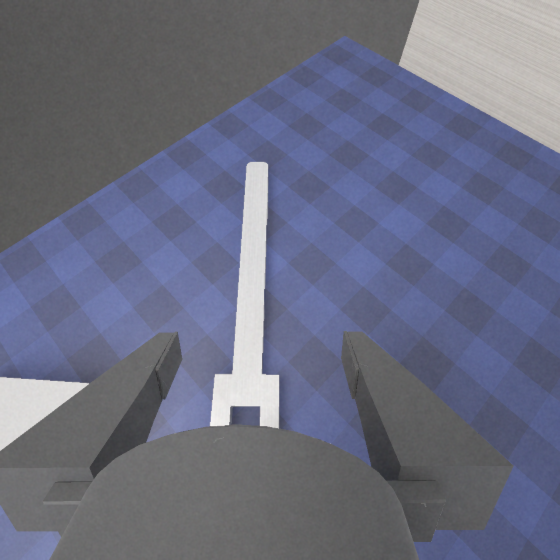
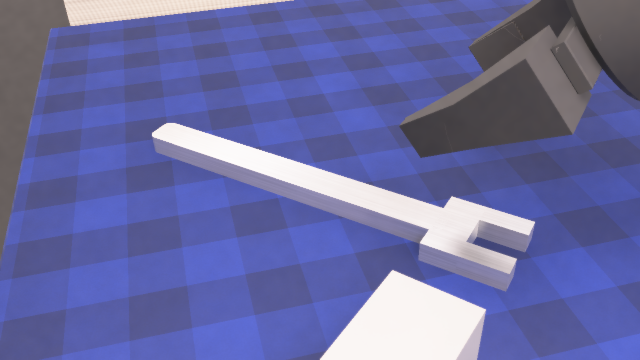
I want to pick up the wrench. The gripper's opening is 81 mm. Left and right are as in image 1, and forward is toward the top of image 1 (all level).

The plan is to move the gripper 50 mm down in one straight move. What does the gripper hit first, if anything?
Nothing

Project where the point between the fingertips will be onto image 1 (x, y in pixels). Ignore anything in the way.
(265, 363)

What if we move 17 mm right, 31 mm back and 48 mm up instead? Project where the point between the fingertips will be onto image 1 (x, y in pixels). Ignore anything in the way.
(303, 406)

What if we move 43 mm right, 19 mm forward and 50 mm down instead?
(330, 334)
